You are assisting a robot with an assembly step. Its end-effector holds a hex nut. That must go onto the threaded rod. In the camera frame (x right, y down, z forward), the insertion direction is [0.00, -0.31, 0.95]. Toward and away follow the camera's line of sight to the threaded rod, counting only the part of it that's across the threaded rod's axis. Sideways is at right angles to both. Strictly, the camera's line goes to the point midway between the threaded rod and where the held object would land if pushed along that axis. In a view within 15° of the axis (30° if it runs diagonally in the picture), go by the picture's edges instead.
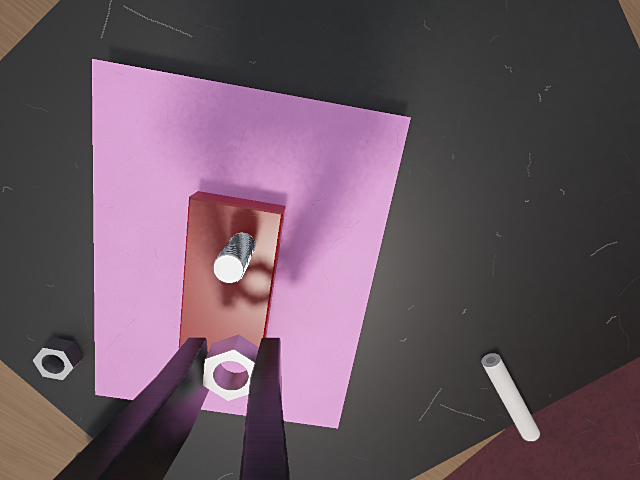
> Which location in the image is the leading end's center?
[236, 358]

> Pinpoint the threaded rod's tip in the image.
[228, 269]

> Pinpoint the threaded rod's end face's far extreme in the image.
[222, 282]

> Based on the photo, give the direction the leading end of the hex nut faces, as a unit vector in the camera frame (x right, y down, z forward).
[-0.02, -0.31, 0.95]

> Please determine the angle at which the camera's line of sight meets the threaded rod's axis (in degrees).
25.9

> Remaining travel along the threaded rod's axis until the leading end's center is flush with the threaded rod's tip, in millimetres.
7 mm

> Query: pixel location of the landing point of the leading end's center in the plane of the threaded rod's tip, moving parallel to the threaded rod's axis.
[239, 348]

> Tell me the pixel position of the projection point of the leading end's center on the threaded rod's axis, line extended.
[223, 276]

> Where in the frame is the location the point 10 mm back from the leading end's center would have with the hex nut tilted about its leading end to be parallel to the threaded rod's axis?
[230, 375]

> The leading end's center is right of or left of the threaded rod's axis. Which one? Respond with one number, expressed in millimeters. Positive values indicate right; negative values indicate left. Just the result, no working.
16

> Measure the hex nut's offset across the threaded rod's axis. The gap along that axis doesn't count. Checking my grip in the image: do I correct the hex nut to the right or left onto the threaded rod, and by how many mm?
Left, 16 mm

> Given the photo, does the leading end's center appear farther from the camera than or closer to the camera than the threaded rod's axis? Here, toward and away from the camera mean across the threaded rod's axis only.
Farther

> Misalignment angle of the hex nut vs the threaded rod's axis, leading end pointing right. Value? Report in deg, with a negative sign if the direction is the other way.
-1.3

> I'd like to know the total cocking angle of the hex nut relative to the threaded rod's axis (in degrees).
1.3
